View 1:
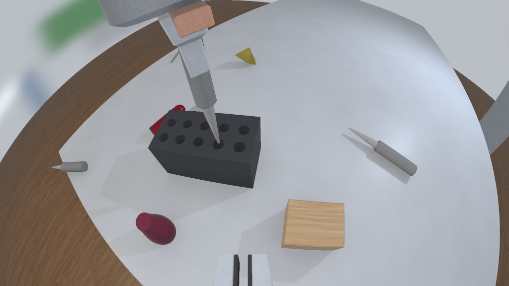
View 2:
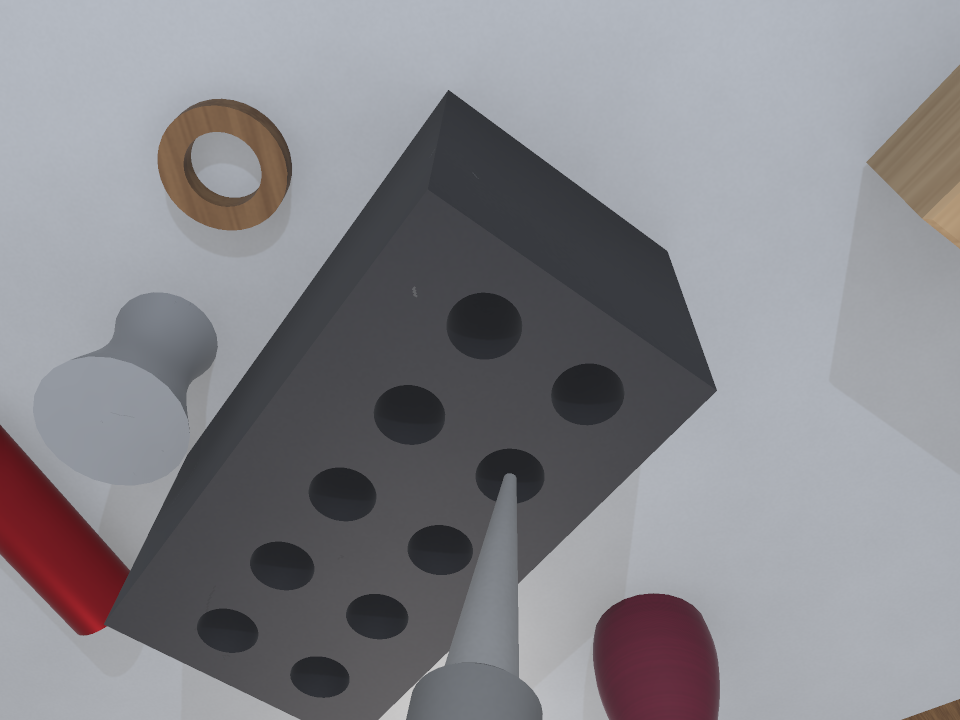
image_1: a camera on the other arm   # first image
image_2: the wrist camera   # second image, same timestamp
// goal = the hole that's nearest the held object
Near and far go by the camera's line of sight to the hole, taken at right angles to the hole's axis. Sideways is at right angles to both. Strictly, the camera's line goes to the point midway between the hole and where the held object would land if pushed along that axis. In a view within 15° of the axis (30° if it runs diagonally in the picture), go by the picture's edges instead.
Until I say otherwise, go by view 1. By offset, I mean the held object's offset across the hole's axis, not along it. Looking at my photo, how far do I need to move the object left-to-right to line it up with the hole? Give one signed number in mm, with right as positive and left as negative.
-1.1 mm

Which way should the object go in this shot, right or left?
It should go left.

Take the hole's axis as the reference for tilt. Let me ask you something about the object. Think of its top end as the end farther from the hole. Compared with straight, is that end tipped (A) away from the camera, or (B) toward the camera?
A

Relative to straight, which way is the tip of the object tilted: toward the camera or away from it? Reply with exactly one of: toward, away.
toward

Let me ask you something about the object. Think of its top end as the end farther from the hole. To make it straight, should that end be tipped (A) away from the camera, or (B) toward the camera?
B
